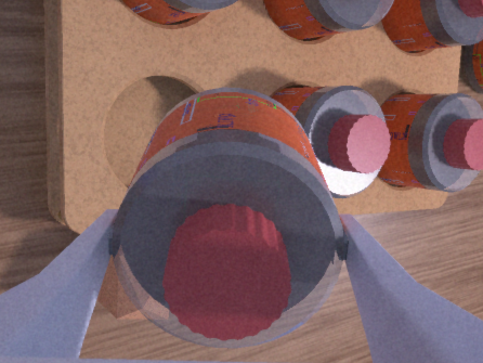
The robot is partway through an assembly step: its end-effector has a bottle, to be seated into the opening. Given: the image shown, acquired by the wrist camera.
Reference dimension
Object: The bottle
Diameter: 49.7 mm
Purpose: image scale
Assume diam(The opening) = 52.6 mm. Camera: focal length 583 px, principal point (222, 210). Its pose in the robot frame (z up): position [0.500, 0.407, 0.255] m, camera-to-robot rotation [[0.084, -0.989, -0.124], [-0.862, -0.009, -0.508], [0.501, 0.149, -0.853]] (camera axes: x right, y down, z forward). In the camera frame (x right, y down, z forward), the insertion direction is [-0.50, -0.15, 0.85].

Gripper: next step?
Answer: Tilt the bottle's back end 18° up in the image and 29° away from the camera, pivoting on its leading end. Shift the bottle 7.6 mm up in the image and 14.4 mm away from the camera. Then guide it straight in.
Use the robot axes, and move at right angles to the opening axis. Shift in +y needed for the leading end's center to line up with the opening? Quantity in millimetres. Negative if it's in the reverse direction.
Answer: -14.8
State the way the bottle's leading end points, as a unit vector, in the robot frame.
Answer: [0.29, -0.48, -0.83]
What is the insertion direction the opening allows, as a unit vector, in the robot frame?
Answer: [0.00, 0.00, -1.00]
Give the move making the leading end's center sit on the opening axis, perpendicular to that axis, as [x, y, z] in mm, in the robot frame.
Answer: [6.8, -14.8, 0.0]
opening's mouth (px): (164, 138)
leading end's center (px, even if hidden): (229, 169)
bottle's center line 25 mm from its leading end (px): (228, 201)
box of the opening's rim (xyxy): [105, 75, 217, 199]
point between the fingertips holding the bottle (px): (228, 218)
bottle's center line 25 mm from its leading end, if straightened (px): (278, 177)
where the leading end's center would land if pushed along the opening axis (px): (130, 152)
